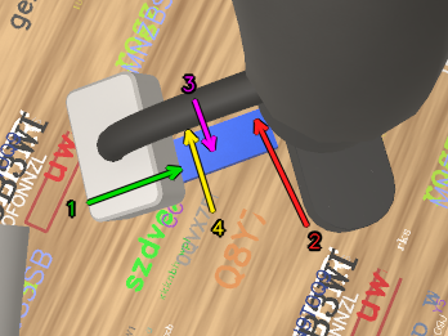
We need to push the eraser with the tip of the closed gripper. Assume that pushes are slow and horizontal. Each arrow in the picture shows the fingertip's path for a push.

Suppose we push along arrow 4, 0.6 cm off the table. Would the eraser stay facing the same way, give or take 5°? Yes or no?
No
